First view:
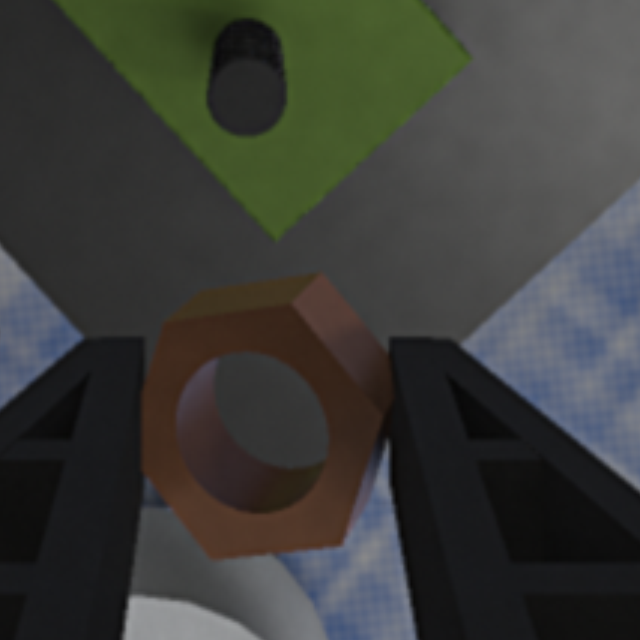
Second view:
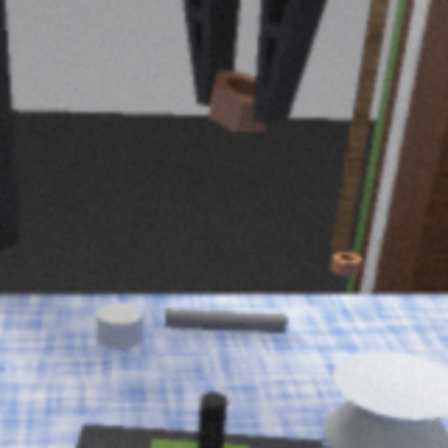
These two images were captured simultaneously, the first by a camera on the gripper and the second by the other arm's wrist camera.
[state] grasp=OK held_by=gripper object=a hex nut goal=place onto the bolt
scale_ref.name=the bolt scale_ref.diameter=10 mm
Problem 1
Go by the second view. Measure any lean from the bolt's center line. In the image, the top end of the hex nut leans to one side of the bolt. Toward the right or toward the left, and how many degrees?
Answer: Toward the right, 11°
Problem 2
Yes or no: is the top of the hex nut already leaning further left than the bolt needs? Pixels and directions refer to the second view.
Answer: no
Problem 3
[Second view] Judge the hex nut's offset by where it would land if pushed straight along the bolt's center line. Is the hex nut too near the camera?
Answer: No
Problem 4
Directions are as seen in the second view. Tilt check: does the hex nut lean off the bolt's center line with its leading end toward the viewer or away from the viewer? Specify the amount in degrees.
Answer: away, 12 degrees
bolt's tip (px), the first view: (247, 98)
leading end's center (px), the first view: (284, 392)
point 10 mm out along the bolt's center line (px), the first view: (246, 114)
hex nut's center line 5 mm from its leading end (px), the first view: (265, 415)
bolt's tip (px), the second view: (213, 398)
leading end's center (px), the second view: (236, 117)
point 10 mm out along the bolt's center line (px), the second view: (215, 373)
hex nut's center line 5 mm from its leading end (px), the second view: (241, 99)
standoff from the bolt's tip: 89.3 mm
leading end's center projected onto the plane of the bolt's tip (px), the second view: (216, 391)
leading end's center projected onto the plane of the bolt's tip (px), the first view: (271, 132)
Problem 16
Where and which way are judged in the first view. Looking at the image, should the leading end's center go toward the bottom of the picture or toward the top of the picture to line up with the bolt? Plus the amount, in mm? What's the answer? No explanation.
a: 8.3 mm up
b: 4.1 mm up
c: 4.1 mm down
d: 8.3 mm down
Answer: b
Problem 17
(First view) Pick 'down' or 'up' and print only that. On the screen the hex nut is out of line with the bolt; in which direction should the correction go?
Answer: up
